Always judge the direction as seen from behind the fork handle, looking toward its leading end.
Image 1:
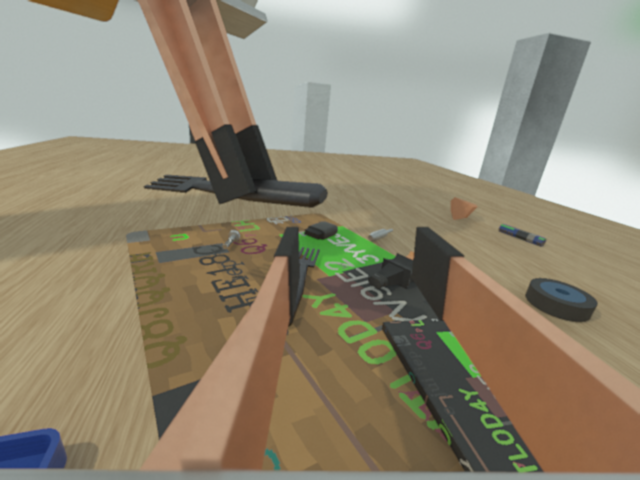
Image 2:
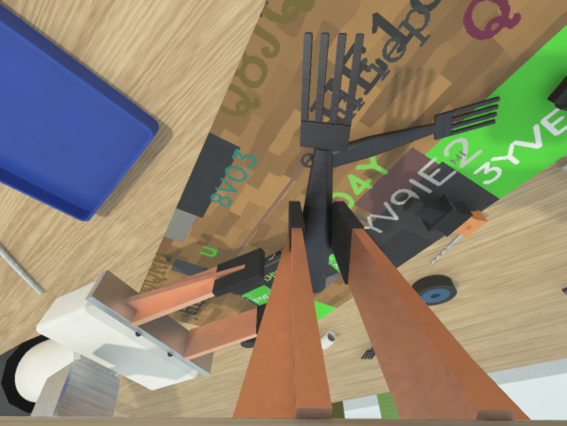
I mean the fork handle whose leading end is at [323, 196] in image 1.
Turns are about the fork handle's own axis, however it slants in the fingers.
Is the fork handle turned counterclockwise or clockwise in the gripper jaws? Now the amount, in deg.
16° clockwise
